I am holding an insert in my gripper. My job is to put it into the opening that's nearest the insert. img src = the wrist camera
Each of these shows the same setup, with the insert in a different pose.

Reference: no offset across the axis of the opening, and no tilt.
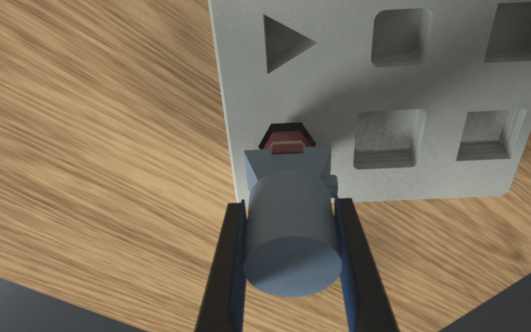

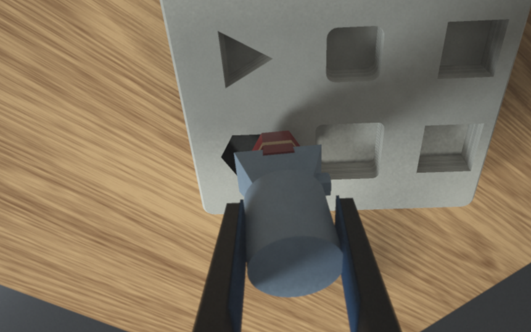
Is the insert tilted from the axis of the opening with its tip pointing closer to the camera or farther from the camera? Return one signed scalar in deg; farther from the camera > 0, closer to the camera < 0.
1
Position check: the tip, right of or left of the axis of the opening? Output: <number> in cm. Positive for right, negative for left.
1.09
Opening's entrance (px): (249, 156)
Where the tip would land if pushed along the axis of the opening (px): (276, 144)
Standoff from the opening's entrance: 0.47 cm

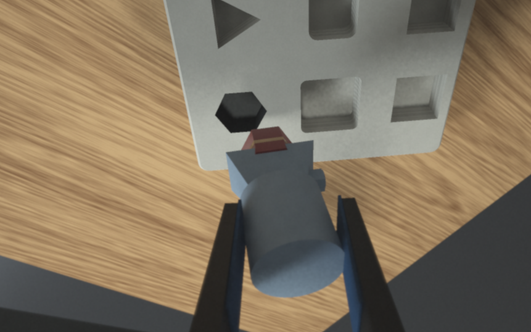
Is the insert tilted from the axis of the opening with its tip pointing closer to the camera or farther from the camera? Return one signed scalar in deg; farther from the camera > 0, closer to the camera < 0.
0
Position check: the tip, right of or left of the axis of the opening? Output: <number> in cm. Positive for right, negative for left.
1.02
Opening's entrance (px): (240, 113)
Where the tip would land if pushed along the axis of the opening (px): (262, 107)
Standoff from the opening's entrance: 3.18 cm

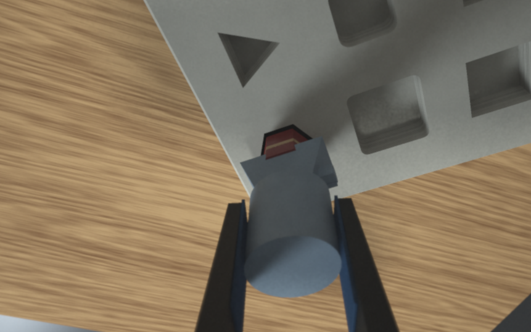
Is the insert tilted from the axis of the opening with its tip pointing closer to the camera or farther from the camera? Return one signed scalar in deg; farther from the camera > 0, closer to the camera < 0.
0
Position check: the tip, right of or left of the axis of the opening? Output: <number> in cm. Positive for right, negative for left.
0.00
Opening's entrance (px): (287, 150)
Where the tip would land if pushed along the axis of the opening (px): (287, 150)
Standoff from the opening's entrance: 0.02 cm
